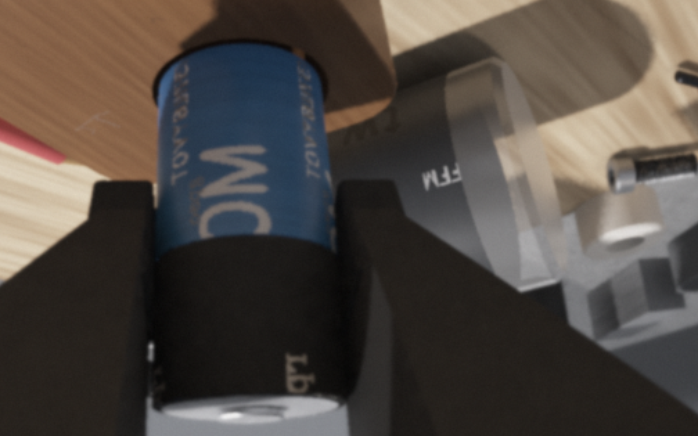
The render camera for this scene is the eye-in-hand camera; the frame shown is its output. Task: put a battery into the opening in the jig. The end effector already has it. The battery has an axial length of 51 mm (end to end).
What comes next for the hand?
It's lined up and straight, so push it straight in.

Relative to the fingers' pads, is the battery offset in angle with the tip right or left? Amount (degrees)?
0 degrees

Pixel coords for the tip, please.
[240, 91]

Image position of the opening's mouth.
[240, 93]

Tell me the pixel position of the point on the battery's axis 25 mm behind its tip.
[245, 236]

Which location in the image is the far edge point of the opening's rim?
[242, 137]

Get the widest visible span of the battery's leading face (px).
161

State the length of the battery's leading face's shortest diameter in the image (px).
90

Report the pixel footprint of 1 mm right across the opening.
6.2

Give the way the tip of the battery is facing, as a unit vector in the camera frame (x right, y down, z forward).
[0.00, -0.89, 0.46]

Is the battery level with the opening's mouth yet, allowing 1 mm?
yes

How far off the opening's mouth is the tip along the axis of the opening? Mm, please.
0.2 mm

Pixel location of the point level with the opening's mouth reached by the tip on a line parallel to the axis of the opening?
[240, 90]

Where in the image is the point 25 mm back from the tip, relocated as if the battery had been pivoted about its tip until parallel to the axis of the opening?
[244, 236]

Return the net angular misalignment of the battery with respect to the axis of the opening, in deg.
0
